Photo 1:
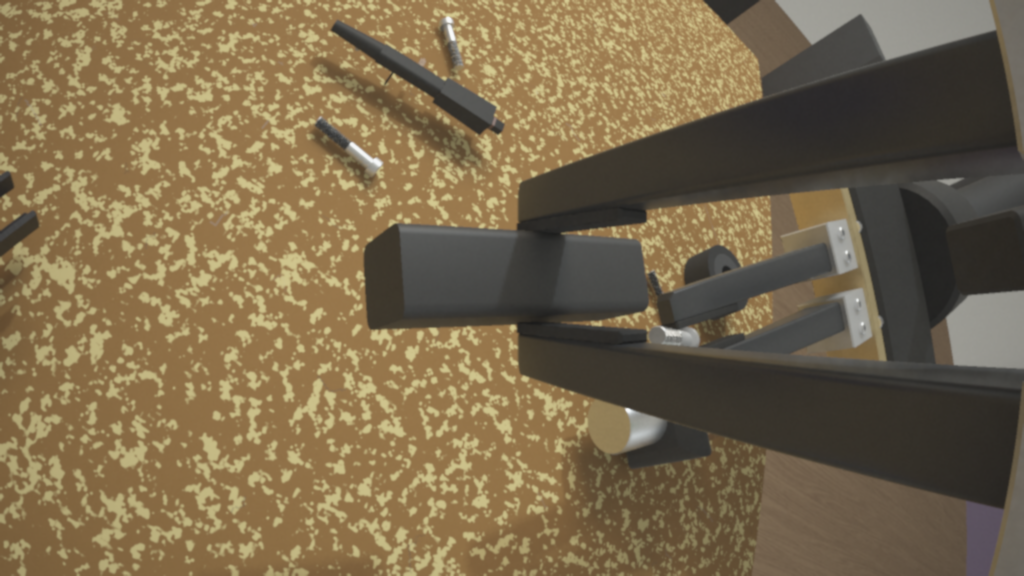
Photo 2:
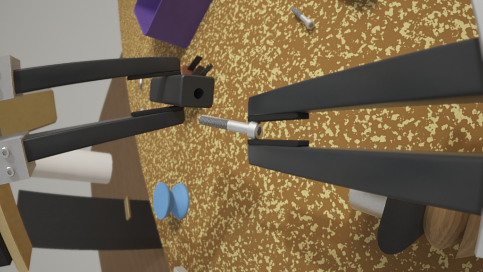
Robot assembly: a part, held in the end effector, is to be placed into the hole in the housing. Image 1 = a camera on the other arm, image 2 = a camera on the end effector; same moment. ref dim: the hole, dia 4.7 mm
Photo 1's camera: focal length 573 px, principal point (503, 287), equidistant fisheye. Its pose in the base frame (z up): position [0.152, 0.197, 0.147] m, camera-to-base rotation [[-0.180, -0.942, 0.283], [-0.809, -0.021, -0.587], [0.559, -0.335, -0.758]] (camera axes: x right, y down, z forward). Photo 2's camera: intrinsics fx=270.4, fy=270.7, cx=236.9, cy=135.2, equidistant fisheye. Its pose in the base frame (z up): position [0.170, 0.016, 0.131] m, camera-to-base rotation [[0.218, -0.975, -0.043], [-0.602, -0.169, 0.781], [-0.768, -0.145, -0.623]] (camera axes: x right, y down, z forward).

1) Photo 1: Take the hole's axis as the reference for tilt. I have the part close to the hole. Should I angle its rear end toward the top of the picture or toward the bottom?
Top
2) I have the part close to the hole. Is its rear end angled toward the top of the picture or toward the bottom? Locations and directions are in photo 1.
Bottom
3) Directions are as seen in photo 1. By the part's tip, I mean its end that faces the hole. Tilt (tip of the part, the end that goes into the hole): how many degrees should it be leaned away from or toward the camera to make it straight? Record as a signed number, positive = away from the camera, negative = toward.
25°
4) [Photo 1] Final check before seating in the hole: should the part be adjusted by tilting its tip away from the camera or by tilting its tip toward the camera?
It should be adjusted by tilting its tip 25° away from the camera.
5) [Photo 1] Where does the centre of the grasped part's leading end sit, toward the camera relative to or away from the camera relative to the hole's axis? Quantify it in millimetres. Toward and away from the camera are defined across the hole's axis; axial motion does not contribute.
Toward, 3 mm
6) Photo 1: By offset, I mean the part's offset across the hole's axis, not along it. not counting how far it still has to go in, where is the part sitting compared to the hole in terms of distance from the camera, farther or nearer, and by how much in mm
nearer, 3 mm
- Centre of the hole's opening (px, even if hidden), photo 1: (617, 286)
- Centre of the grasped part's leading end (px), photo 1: (657, 335)
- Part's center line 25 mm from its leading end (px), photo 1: (687, 340)
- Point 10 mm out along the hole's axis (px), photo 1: (652, 286)
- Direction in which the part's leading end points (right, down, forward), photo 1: [-0.53, -0.12, -0.84]
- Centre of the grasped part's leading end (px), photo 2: (201, 119)
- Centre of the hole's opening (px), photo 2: (198, 93)
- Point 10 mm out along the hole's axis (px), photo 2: (210, 94)
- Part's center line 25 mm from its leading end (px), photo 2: (258, 131)
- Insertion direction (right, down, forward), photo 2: [-0.55, -0.16, 0.82]
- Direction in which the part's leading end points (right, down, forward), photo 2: [-0.85, -0.19, 0.49]
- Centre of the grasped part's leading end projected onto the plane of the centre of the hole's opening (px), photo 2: (193, 117)
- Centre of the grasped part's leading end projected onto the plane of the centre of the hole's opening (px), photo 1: (629, 337)
